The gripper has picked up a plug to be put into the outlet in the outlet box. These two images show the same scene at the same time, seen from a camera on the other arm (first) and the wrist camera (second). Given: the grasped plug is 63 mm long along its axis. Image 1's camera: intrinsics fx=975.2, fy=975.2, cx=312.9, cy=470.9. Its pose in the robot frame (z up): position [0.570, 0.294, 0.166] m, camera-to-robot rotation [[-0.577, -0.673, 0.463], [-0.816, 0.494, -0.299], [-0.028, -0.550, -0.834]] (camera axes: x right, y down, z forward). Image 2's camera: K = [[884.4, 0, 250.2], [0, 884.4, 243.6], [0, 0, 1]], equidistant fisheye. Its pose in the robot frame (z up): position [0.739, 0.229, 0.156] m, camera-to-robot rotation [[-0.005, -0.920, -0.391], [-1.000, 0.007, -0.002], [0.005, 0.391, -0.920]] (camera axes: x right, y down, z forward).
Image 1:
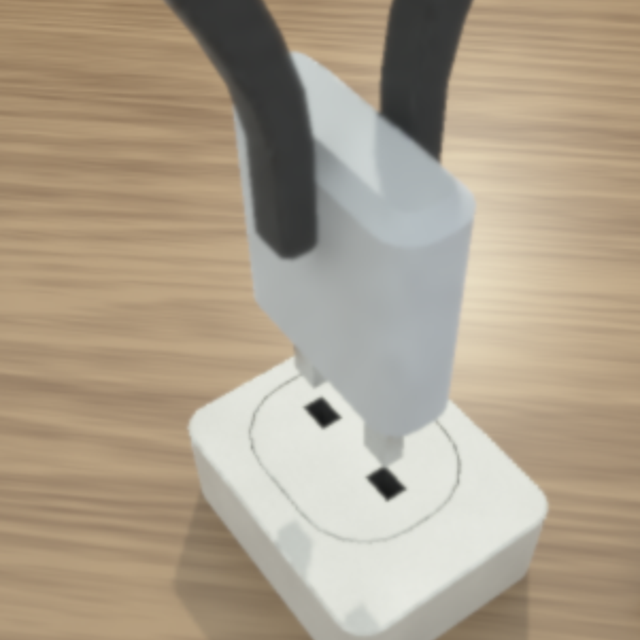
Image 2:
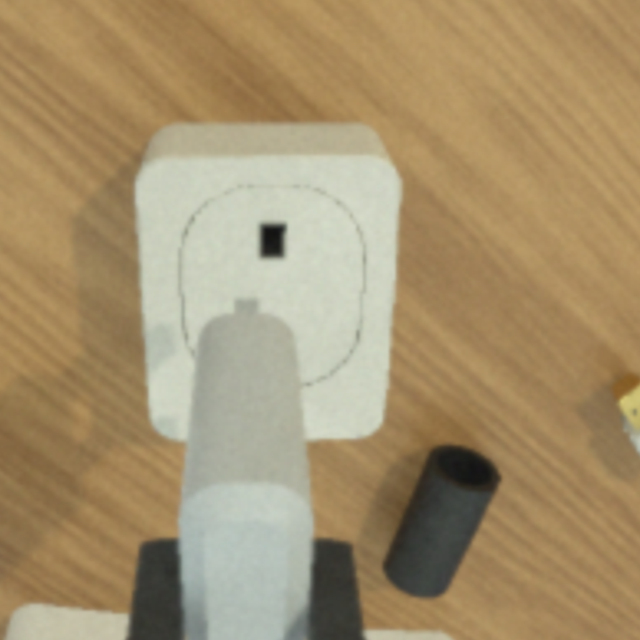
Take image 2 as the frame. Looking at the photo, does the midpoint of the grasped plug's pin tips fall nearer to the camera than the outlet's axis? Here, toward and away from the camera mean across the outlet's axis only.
no
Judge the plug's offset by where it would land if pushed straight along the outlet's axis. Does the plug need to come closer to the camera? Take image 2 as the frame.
Yes.
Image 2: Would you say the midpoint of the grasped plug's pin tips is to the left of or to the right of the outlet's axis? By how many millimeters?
left, 5.2 mm
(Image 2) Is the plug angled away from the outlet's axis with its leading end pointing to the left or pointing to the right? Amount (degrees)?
0 degrees
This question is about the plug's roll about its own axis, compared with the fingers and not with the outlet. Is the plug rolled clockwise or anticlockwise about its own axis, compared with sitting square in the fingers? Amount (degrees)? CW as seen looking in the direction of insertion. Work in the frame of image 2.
0 degrees
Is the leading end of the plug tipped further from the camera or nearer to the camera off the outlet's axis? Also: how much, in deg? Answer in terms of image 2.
0 degrees
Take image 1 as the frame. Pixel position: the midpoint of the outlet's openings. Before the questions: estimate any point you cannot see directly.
(353, 447)
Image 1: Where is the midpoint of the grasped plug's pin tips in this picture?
(347, 412)
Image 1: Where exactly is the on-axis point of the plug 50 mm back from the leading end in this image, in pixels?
(347, 201)
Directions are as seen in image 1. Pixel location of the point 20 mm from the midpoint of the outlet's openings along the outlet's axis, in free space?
(354, 386)
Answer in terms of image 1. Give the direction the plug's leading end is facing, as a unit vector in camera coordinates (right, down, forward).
[0.03, 0.55, 0.84]
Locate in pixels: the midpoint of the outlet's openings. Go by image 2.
(272, 292)
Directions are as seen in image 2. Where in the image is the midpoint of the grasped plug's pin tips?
(246, 368)
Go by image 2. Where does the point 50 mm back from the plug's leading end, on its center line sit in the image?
(246, 563)
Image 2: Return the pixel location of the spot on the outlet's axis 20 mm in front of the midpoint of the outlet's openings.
(275, 342)
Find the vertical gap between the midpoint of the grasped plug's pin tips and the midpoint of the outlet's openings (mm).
20.8 mm
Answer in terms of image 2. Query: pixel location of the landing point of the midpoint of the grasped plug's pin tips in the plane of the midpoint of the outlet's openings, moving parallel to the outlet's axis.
(246, 314)
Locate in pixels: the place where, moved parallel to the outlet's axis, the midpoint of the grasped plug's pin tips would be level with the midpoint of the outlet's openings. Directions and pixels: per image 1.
(346, 474)
